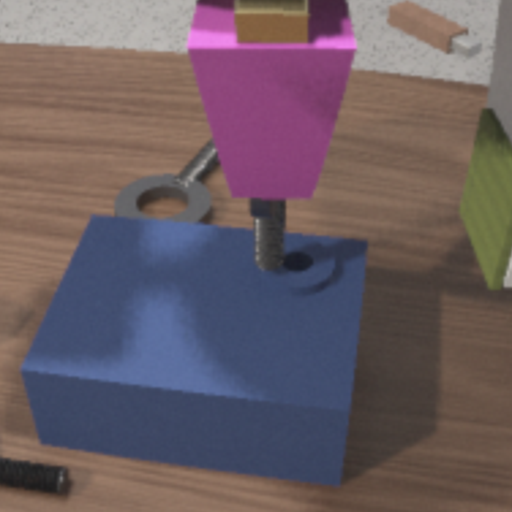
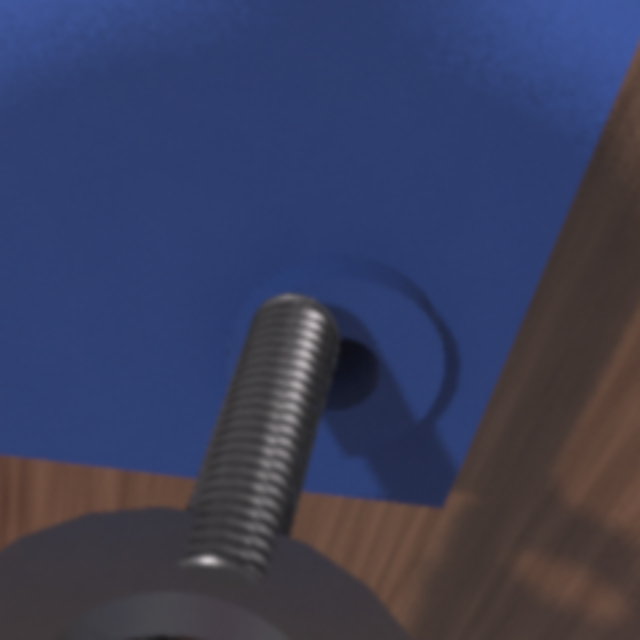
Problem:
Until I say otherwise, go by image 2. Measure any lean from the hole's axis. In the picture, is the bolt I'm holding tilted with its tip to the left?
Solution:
No
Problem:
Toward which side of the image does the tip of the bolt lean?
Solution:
Right
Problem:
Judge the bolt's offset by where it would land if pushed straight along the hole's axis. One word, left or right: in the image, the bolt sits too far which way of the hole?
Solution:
left
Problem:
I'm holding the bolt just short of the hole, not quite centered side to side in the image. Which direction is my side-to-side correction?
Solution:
Rightward.
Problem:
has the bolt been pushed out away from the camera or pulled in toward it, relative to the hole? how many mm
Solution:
pulled in toward the camera, 7.9 mm
